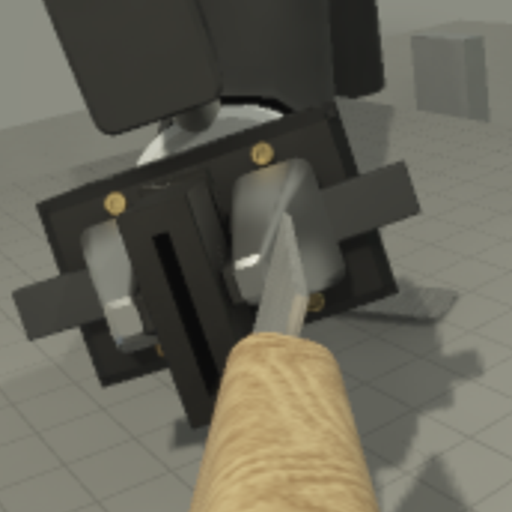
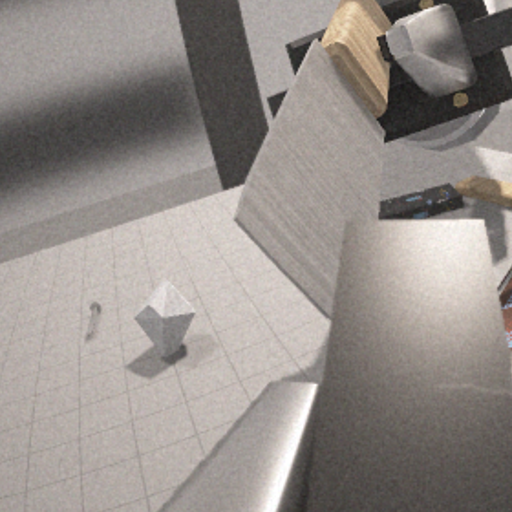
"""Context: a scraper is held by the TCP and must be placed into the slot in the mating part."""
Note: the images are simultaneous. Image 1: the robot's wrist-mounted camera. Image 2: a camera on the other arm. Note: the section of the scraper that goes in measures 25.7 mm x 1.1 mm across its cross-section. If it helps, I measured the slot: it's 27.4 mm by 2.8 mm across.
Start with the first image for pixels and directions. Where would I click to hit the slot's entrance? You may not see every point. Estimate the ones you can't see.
(188, 315)
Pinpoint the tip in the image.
(264, 294)
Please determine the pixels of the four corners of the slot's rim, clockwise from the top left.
(151, 236), (168, 230), (225, 391), (209, 396)
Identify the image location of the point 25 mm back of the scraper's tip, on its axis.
(264, 334)
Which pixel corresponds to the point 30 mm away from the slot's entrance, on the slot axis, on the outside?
(169, 365)
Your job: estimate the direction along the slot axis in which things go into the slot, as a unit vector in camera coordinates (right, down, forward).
[0.01, 0.02, 1.00]
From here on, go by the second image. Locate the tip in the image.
(303, 291)
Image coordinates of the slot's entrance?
(414, 356)
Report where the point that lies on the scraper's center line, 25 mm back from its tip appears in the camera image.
(327, 183)
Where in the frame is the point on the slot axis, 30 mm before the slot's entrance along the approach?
(411, 204)
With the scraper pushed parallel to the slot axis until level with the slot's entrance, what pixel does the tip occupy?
(292, 347)
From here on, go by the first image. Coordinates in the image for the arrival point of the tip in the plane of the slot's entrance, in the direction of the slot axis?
(264, 283)
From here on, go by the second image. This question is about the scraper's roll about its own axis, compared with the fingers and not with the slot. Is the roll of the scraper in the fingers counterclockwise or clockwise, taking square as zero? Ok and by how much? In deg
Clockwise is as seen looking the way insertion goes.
12° clockwise
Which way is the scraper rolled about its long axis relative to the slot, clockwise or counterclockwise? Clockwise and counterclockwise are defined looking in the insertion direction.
clockwise
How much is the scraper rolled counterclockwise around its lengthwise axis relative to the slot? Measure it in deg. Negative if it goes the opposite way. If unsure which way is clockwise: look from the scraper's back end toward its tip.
-33
